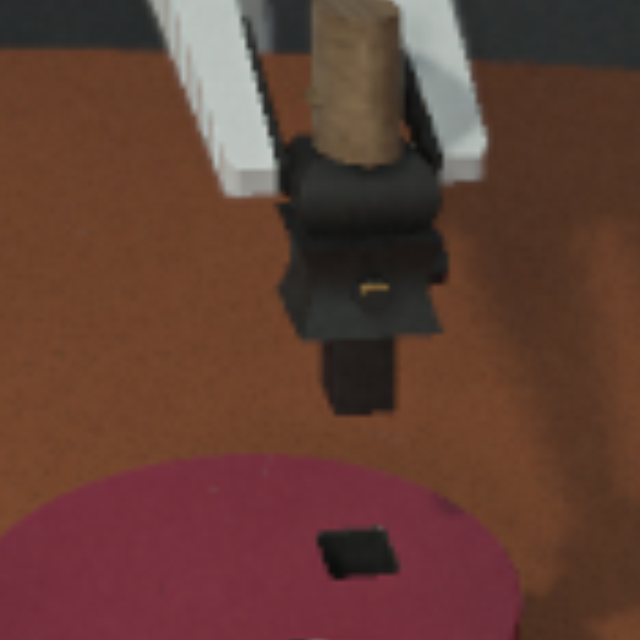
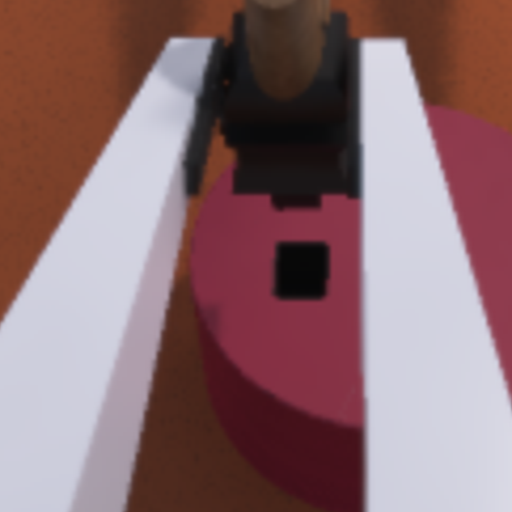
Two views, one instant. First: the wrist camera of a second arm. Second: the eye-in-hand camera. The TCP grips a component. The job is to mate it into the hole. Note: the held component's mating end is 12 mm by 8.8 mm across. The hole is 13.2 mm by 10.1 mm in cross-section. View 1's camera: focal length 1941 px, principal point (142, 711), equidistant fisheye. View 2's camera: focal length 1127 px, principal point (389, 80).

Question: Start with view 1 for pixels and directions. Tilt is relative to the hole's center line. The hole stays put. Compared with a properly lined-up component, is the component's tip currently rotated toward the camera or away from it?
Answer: The tip is rotated 5° toward the camera.
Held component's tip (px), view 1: (357, 400)
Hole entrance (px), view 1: (357, 552)
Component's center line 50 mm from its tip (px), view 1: (356, 54)
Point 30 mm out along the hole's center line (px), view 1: (357, 370)
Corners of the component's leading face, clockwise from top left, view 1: (321, 387), (378, 384), (394, 413), (335, 416)
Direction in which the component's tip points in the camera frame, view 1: [0.04, 0.86, 0.51]
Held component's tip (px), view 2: (298, 184)
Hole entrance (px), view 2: (301, 269)
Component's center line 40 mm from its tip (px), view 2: (285, 31)
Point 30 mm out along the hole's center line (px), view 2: (297, 167)
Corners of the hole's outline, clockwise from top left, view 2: (277, 242), (327, 242), (326, 297), (273, 297)
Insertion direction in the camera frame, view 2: [-0.03, 0.72, 0.70]
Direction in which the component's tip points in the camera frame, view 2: [-0.01, 0.65, 0.76]
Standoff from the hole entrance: 25.4 mm
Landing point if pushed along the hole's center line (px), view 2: (301, 269)
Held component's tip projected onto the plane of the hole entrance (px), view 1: (357, 552)
